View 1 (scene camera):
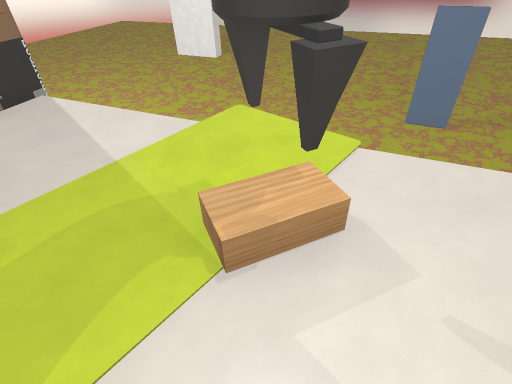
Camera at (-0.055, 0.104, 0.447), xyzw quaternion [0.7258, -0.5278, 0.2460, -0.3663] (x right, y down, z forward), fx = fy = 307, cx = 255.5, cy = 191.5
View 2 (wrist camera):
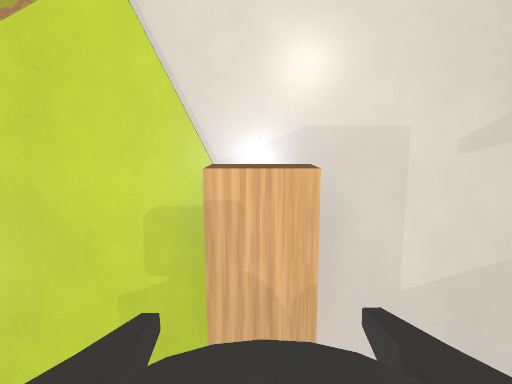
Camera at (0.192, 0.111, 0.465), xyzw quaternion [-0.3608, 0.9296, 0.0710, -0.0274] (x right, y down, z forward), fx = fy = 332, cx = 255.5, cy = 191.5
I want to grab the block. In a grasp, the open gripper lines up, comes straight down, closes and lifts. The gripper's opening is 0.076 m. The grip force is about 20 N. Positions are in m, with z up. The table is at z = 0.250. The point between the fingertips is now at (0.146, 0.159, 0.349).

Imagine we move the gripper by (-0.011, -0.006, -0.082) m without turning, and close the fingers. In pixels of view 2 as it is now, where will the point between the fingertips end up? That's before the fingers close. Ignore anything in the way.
(278, 253)

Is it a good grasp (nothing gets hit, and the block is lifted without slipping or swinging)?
No

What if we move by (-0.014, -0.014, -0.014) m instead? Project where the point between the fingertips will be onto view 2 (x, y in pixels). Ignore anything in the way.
(308, 298)

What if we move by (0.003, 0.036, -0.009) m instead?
(195, 361)

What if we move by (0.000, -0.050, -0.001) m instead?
(354, 221)

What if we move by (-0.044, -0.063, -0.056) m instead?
(398, 233)

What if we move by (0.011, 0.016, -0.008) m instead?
(213, 318)
